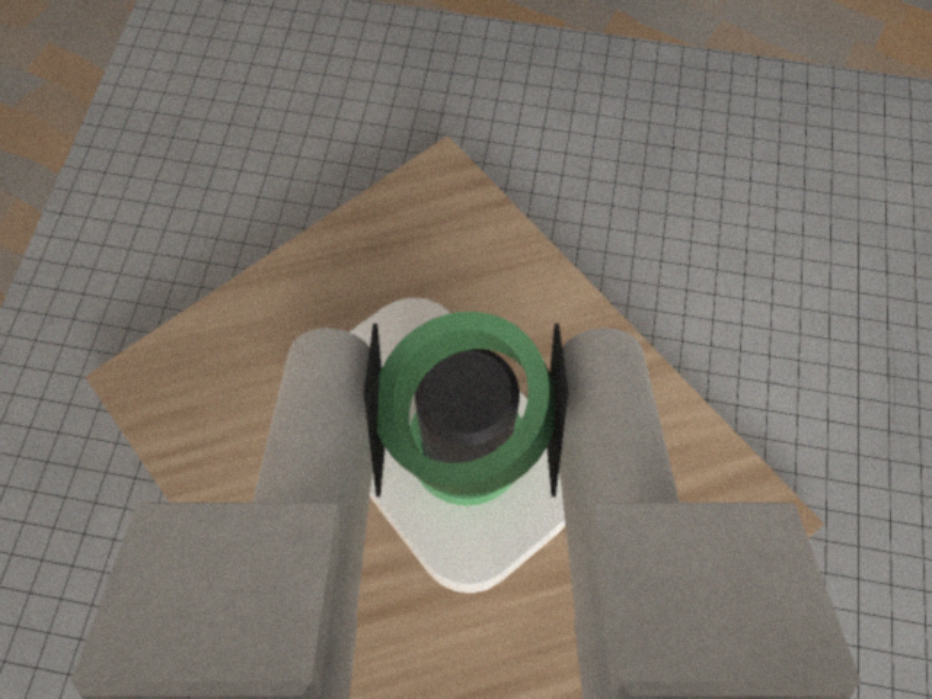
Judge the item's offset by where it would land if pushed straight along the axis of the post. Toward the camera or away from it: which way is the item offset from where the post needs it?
Toward

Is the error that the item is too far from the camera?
No

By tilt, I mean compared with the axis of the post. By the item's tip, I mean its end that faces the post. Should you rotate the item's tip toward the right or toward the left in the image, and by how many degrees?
Toward the left, 15°

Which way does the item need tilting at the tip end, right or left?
Left

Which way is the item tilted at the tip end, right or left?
Right

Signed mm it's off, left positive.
-0.9 mm
